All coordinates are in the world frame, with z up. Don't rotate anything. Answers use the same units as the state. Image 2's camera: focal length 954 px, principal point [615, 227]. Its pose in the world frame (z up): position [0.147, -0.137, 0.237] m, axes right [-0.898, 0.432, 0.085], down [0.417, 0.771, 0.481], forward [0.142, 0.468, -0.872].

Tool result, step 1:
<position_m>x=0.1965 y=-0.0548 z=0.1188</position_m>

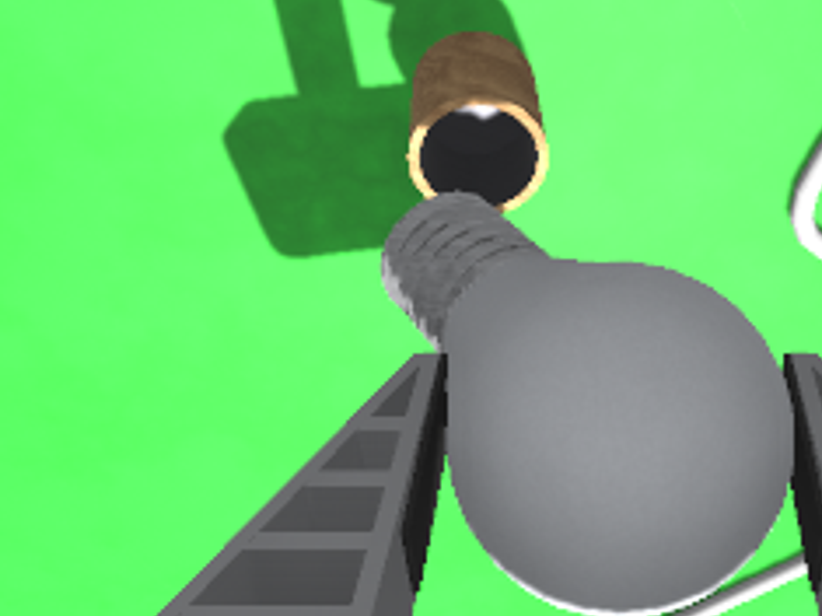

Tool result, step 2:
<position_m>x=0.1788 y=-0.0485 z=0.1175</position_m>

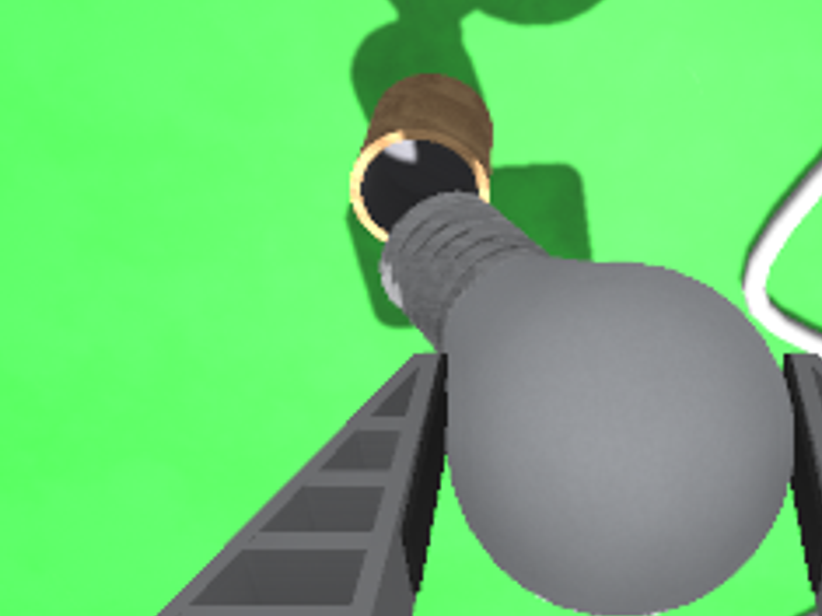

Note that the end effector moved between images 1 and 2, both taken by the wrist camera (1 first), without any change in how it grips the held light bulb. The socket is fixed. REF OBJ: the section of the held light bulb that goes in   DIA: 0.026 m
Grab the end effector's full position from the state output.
x=0.1788 y=-0.0485 z=0.1175
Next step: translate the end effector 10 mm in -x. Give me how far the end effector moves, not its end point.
x=-0.0100 y=0.0000 z=0.0000
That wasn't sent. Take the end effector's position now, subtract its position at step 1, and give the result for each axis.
x=-0.0177 y=0.0063 z=-0.0013
